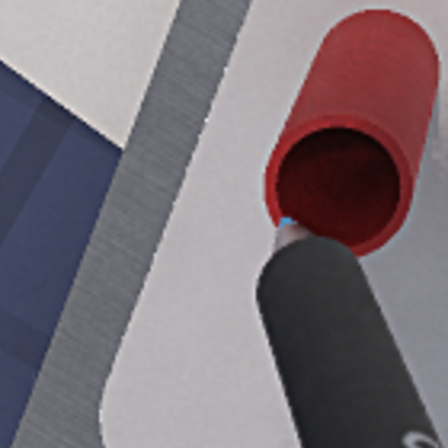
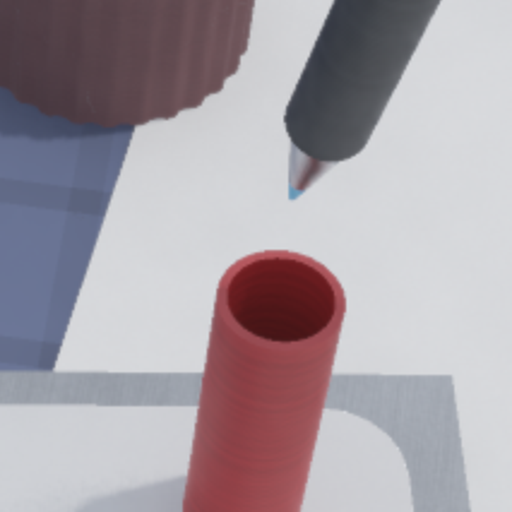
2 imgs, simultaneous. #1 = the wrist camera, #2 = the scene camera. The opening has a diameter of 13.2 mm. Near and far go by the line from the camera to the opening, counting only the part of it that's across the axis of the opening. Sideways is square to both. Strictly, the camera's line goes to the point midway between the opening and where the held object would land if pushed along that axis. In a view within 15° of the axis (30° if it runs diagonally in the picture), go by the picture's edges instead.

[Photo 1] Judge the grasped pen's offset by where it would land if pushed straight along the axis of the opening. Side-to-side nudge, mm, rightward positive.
3.9 mm

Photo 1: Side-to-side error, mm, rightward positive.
-3.9 mm

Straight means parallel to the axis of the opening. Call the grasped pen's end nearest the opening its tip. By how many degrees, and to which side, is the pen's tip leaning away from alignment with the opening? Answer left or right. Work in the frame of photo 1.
14 degrees, left

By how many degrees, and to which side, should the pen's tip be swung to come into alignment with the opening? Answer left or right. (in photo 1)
14 degrees, right

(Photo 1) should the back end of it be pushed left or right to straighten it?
left
